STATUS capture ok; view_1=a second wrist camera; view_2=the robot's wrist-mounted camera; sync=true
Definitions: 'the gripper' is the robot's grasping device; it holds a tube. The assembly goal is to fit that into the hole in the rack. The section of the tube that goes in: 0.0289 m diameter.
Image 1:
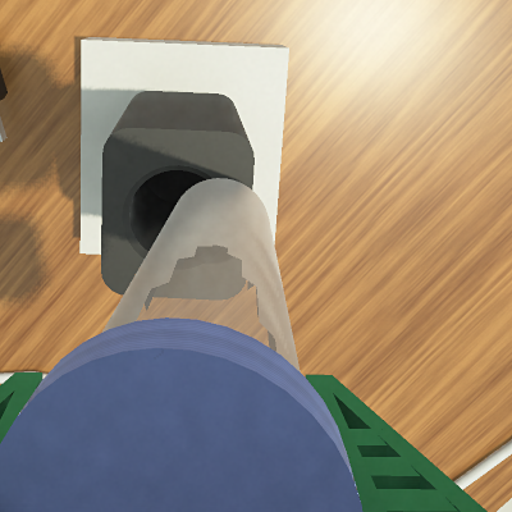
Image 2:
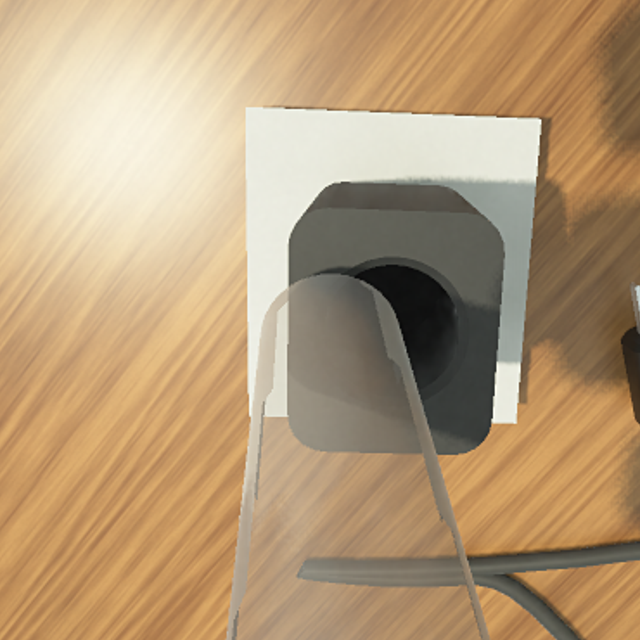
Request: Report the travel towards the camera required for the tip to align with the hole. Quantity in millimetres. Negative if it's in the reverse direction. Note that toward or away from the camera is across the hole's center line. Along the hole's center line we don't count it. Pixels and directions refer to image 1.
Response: 0.9
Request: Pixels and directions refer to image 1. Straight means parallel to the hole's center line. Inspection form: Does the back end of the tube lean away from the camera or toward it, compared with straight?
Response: The back end leans 8.4° toward the camera.
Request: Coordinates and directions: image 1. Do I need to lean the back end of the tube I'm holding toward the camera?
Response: No.
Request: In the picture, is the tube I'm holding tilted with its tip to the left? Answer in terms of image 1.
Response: No
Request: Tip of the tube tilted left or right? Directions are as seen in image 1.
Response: Right
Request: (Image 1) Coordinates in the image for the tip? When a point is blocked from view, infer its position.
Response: (220, 226)
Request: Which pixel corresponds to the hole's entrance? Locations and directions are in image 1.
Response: (177, 218)
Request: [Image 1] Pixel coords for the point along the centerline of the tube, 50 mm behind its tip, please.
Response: (211, 277)
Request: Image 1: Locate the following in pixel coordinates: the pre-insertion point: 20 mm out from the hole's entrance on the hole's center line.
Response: (175, 244)
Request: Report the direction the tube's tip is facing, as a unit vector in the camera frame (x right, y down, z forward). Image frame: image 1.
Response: [0.10, -0.06, 0.99]
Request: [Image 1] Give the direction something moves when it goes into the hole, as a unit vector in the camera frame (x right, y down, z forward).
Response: [0.02, -0.20, 0.98]
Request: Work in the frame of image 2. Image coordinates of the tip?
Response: (330, 338)
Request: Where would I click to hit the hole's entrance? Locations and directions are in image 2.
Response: (392, 334)
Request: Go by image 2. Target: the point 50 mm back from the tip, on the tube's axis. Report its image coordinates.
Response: (341, 464)
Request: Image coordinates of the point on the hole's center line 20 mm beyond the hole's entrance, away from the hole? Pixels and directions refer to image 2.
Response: (394, 359)
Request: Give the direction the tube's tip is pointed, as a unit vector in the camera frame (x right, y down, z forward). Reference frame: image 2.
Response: [-0.11, -0.41, 0.90]
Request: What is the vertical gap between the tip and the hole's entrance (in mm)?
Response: 5.0 mm
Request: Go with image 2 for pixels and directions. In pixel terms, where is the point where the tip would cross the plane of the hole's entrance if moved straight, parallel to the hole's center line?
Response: (331, 332)
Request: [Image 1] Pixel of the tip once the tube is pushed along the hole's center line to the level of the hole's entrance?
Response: (219, 220)
